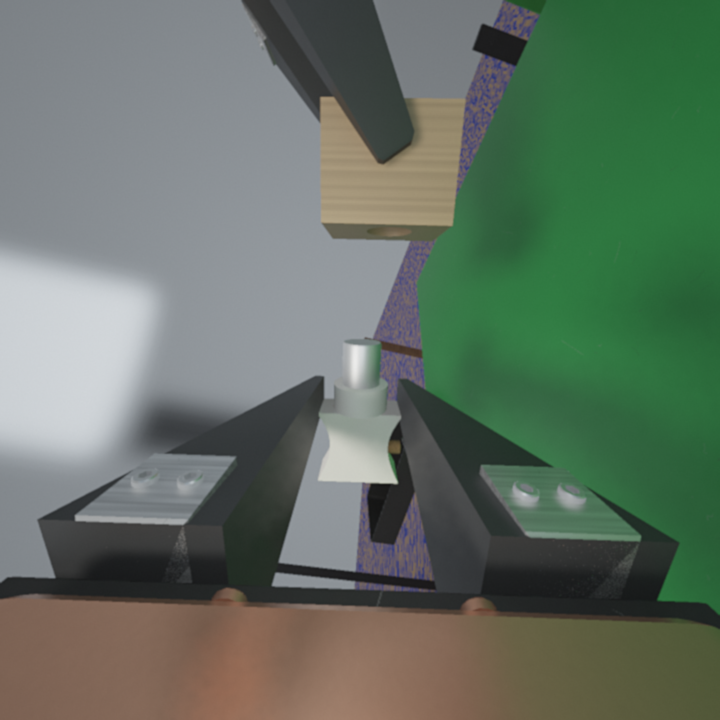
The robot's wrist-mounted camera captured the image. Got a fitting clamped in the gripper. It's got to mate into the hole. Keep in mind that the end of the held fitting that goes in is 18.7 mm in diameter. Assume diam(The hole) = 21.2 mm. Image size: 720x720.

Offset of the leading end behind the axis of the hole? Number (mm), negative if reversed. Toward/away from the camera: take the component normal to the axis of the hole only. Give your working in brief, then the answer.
Leading end at (362, 341), hole at (389, 231)
Gap along the axis ≈ 51.5 mm
Pushed straight in, it lands at (366, 226)
Its miss has a component of 5.2 px toward the viewer
Scale that way ≈ 0.48 px/mm
Offset = 5.2 / 0.48 = 10.8 mm
So: -10.8
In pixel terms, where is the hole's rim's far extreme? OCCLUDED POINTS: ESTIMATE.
(388, 236)
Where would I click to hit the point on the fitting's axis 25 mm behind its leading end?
(360, 390)
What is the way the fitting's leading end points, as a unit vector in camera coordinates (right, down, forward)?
[0.03, -0.97, -0.25]
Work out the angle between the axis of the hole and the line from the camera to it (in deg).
79
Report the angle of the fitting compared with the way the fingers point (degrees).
90
